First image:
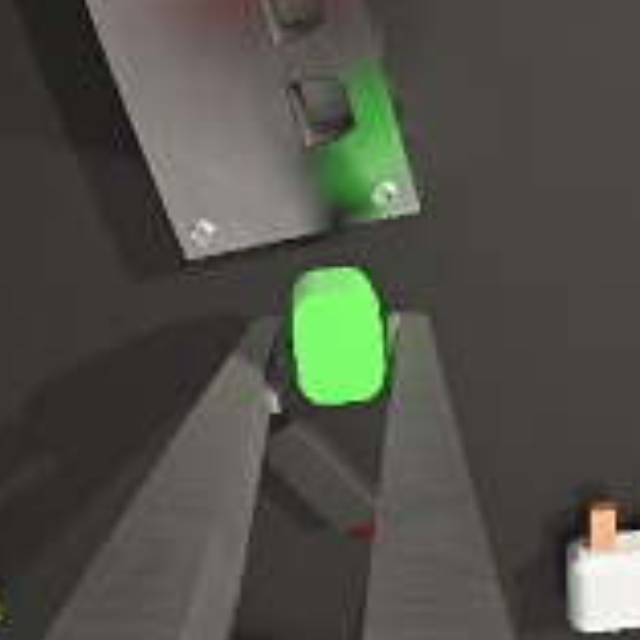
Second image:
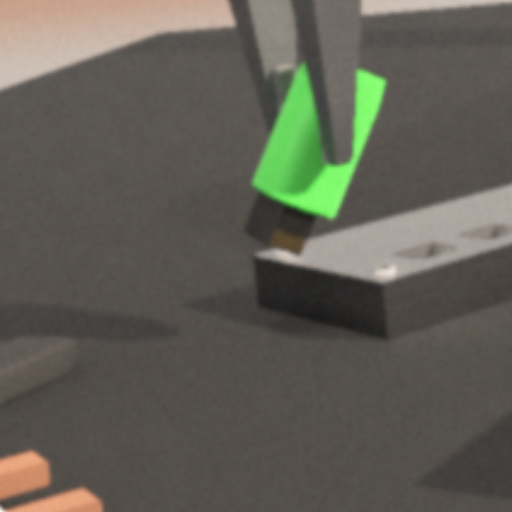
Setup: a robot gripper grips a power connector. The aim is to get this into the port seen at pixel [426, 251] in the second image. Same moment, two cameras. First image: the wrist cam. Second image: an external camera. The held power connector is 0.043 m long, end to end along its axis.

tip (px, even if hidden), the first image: (332, 310)
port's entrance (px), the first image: (322, 110)
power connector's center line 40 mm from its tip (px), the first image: (337, 345)
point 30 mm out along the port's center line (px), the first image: (302, 189)
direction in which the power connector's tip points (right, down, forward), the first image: [-0.19, -0.10, 0.98]
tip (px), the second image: (274, 245)
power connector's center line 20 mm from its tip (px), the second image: (308, 161)
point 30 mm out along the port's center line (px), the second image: (413, 122)
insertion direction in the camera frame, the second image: [0.11, 0.99, 0.06]
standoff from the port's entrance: 8 mm
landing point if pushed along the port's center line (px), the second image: (279, 282)
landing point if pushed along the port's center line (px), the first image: (336, 285)

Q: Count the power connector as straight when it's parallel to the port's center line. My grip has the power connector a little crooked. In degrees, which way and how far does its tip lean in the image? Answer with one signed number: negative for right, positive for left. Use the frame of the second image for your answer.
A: 28°

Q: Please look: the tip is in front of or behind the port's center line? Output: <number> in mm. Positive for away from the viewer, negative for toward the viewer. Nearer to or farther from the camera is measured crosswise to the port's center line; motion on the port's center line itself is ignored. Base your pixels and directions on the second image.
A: -17

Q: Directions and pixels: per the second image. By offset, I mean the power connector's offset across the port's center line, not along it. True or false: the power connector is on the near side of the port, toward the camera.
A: True

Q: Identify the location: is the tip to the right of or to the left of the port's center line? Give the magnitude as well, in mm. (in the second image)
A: left, 34 mm

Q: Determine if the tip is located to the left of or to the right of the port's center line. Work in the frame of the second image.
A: left

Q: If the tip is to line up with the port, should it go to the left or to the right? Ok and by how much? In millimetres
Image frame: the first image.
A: left, 9 mm

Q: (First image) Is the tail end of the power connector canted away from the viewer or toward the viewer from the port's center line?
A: toward

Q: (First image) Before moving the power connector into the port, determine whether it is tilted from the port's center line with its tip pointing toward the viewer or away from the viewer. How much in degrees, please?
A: away, 28°

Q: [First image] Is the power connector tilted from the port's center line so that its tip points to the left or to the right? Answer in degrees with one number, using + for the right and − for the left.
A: -1
